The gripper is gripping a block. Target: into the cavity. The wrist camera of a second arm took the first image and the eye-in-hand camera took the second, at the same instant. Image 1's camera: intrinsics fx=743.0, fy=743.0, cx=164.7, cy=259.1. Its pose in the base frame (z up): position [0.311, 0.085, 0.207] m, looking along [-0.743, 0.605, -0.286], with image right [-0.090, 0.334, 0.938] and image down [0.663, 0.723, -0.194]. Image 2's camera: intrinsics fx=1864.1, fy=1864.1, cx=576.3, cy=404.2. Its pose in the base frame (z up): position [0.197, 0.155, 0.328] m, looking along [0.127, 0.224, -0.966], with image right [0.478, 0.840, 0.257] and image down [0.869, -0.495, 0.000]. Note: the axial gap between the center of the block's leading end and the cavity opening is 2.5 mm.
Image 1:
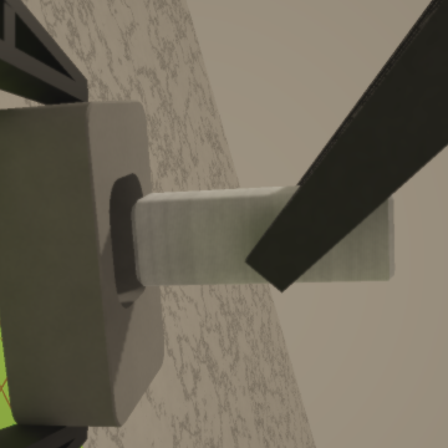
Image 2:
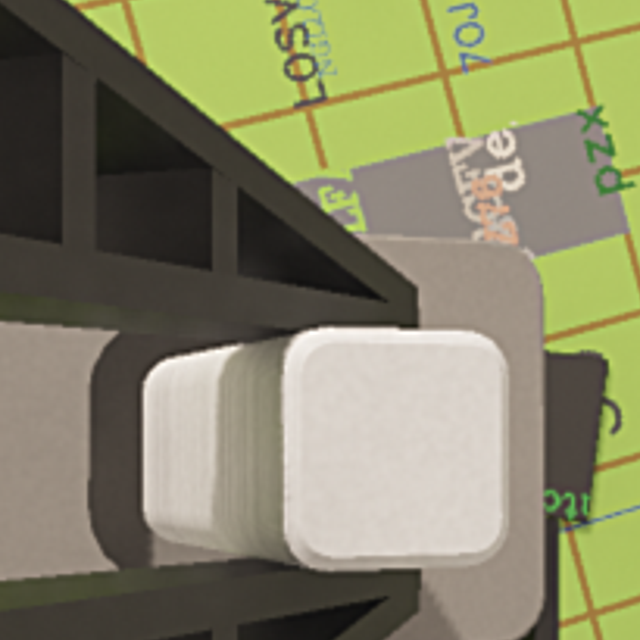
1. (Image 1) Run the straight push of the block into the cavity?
Yes. It's lined up and straight, so guide it straight in.

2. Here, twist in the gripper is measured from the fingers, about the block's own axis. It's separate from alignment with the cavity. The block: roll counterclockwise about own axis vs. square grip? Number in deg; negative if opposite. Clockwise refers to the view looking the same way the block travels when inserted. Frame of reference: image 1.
0
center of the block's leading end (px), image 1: x=143, y=238
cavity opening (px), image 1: x=130, y=239
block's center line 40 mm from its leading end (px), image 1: x=367, y=230
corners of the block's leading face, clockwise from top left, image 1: x=130, y=207, x=149, y=196, x=155, y=266, x=137, y=283
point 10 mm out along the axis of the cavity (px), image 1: x=183, y=237
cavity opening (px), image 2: x=224, y=449
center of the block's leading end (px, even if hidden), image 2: x=231, y=449
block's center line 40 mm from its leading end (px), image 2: x=383, y=449
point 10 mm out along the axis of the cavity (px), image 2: x=254, y=449
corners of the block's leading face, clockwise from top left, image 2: x=152, y=369, x=308, y=371, x=309, y=527, x=152, y=531
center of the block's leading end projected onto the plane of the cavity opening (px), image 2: x=224, y=449
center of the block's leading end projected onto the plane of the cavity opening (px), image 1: x=130, y=239
